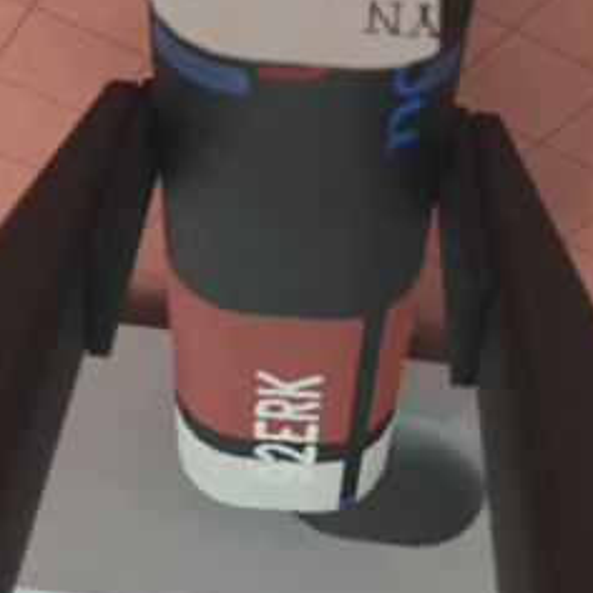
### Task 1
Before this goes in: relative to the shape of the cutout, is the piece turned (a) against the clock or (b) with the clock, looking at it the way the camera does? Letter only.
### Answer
a

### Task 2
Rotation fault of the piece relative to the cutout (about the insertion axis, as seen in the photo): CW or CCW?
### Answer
CCW

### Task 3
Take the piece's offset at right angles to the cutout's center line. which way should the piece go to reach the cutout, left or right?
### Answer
right

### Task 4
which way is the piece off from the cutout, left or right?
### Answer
left

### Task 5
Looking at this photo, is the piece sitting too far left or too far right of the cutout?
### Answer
It's sitting too far left.
